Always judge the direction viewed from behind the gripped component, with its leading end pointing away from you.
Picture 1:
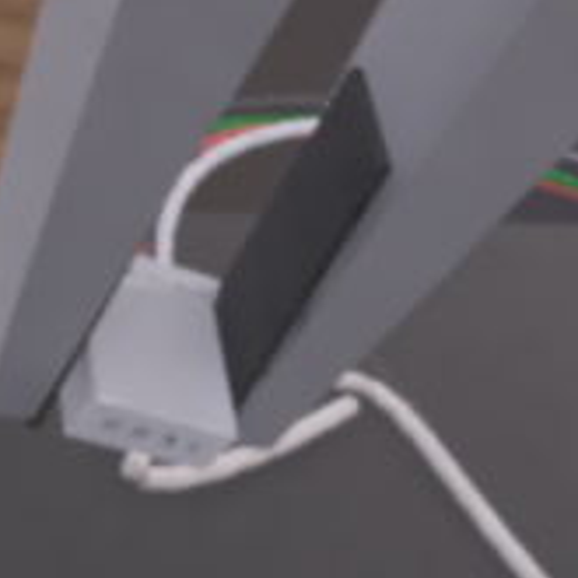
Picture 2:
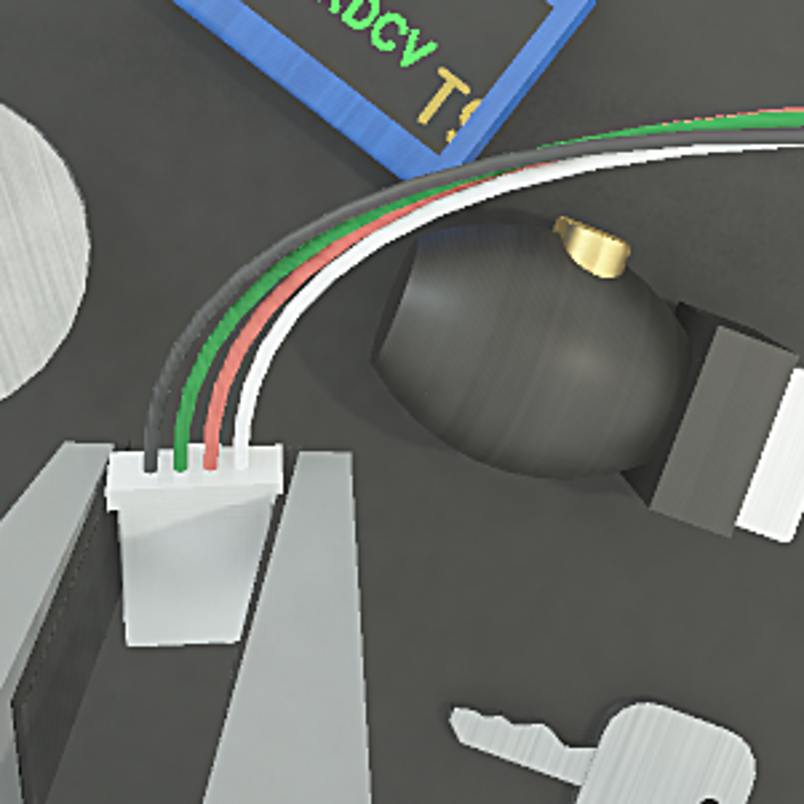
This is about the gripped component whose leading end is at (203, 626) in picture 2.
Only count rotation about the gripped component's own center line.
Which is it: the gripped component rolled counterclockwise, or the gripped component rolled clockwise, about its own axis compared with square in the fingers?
counterclockwise

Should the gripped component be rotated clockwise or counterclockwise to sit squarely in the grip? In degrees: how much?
clockwise, 9°
